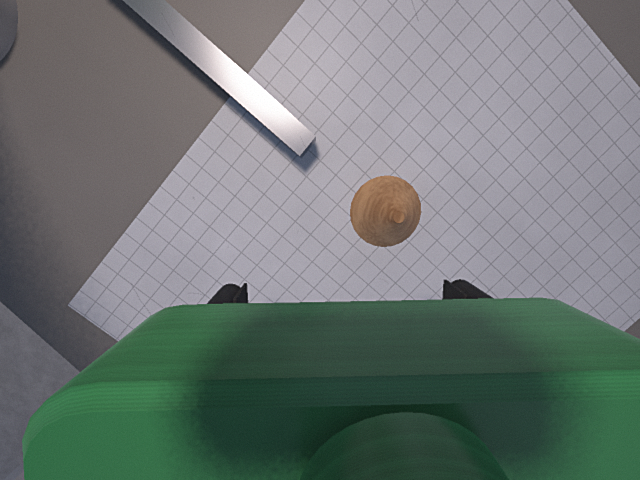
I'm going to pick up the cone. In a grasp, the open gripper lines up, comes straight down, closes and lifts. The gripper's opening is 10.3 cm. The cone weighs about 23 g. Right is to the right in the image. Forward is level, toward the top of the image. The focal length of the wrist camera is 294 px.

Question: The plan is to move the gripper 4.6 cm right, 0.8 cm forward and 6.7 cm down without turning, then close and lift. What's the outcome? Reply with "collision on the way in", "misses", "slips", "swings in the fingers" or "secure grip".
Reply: misses
